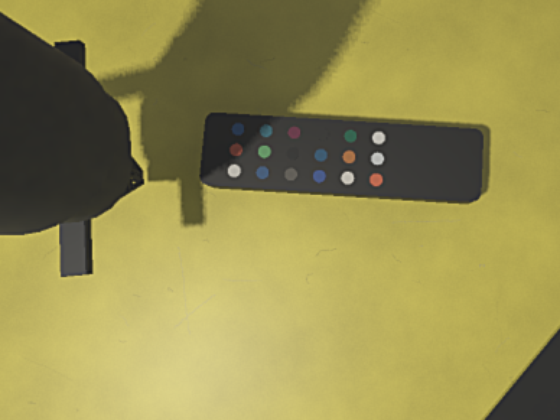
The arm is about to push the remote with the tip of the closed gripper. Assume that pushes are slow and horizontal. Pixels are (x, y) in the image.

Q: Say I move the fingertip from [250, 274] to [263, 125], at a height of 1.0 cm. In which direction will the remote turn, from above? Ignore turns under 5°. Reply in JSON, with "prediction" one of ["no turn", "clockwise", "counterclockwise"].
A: {"prediction": "clockwise"}
